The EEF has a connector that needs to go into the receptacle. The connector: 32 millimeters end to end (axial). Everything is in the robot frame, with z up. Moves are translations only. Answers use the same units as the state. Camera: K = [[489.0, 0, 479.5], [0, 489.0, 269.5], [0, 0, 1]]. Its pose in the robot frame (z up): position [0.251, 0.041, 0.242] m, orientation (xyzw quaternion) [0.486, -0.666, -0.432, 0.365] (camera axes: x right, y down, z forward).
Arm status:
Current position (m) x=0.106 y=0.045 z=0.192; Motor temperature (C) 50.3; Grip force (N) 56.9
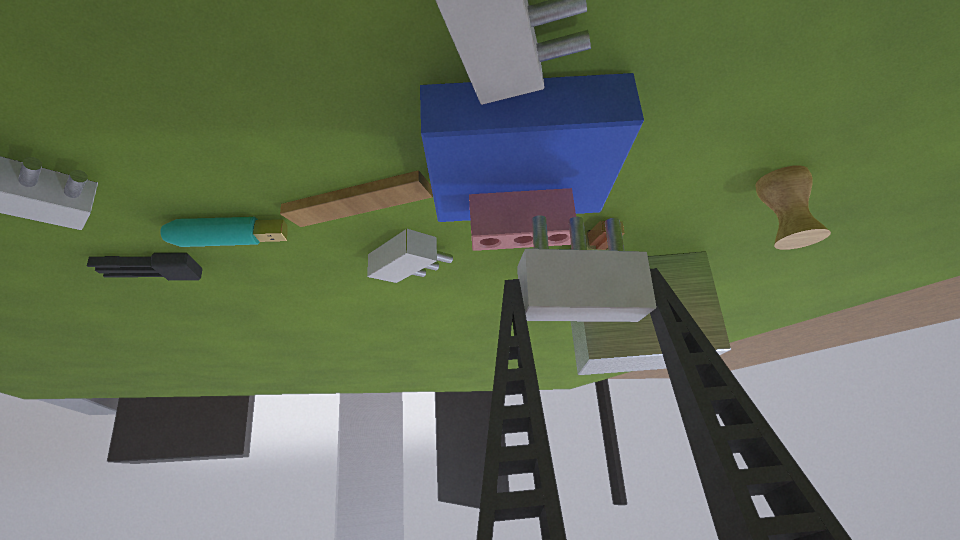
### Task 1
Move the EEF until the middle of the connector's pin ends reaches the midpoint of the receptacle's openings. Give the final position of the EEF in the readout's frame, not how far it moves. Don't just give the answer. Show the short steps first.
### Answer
Now at x=0.106 y=0.045 z=0.192
Move by x=-0.012 y=0.019 z=-0.001
x: 0.106 - 0.012 = 0.094
y: 0.045 + 0.019 = 0.064
z: 0.192 - 0.001 = 0.191
Answer: x=0.094 y=0.064 z=0.191
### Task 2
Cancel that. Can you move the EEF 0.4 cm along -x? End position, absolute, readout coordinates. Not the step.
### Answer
x=0.102 y=0.045 z=0.192
